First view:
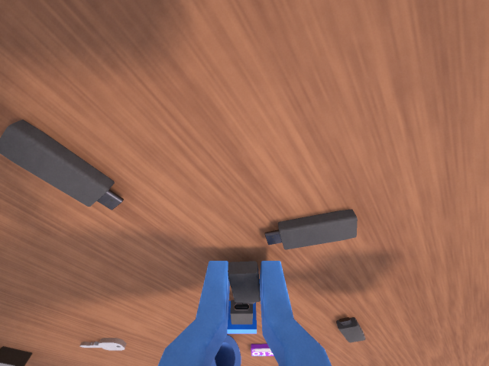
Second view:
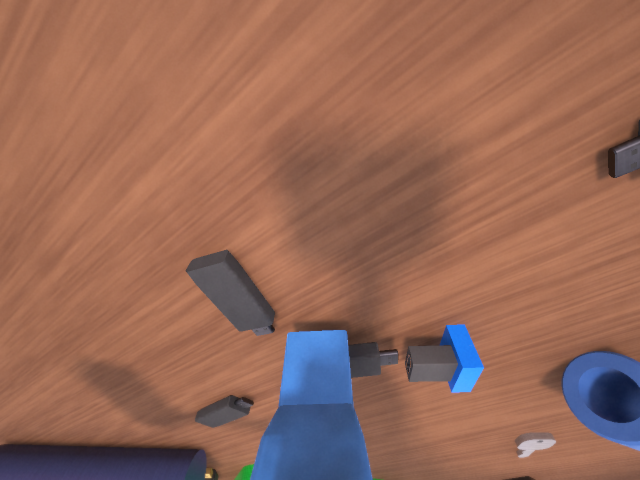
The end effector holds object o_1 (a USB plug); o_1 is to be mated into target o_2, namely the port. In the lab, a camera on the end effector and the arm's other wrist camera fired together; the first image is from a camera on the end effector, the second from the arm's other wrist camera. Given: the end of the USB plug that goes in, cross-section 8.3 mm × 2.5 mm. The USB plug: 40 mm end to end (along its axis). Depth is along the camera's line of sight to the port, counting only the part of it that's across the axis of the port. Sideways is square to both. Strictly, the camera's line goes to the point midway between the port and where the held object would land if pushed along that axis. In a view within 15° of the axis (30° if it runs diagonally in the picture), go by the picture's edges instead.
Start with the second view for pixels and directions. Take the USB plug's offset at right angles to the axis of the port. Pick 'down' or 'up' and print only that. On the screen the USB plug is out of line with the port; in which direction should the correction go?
down
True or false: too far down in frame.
False
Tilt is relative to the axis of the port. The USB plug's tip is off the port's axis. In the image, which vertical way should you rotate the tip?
Down
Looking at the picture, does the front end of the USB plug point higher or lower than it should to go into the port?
higher
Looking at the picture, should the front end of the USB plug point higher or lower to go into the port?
lower
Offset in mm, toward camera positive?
3.1 mm
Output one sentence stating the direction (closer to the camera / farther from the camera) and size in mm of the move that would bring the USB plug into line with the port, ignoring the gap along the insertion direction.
Move it 3.1 mm farther from the camera.
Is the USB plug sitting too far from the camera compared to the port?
No
